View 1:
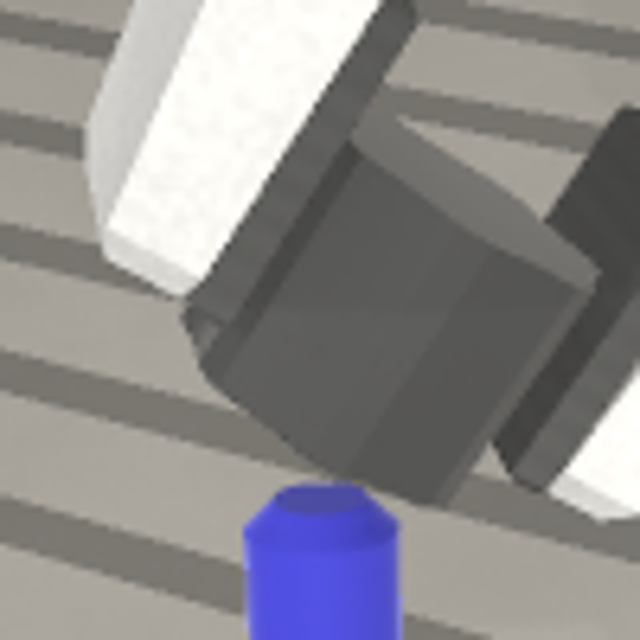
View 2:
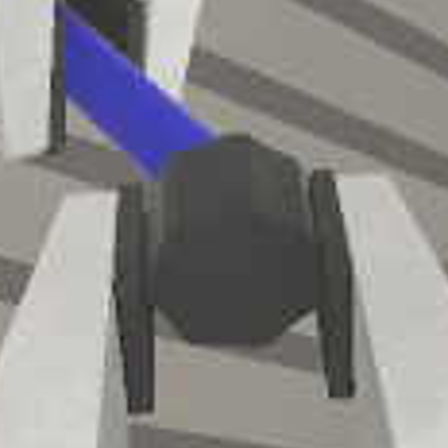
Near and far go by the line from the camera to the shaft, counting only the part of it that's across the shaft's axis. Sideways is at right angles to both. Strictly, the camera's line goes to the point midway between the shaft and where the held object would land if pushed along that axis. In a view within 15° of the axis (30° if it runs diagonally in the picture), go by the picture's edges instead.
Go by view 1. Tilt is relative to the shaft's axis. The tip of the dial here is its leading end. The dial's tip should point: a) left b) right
b
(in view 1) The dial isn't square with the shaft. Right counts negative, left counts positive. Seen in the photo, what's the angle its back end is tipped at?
-34°
